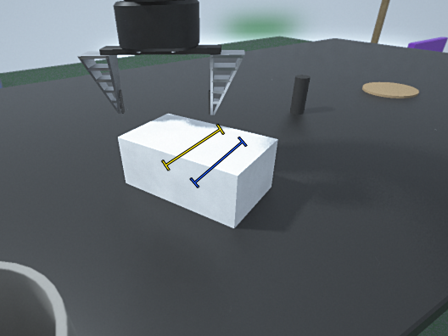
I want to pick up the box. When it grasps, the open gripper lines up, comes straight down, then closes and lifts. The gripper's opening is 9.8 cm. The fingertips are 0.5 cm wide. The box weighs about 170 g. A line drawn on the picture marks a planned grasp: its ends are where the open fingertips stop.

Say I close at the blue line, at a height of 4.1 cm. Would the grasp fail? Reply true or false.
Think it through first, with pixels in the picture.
Open fingertips: (194, 182) and (242, 141)
Way in: clear.
The fingers overlap it by 1.6 cm from their tips.
Width at the pads: 8.2 cm
Once gripped, the pads press on it head-on.
Weight: about 170 g
Center of mass: (196, 162), 3.1 cm horizontally from the middle of where it's gripped
The pads can hold that.
Answer: false
